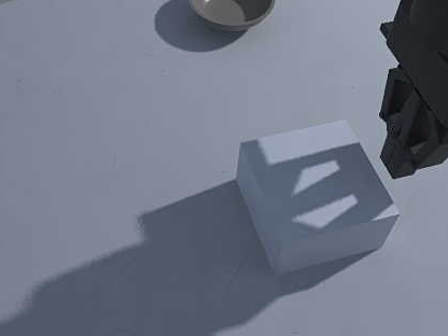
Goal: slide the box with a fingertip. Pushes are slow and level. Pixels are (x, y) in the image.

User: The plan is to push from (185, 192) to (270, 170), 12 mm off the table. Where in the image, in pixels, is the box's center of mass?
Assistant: (311, 194)

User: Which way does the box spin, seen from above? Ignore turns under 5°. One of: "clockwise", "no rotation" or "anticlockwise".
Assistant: clockwise
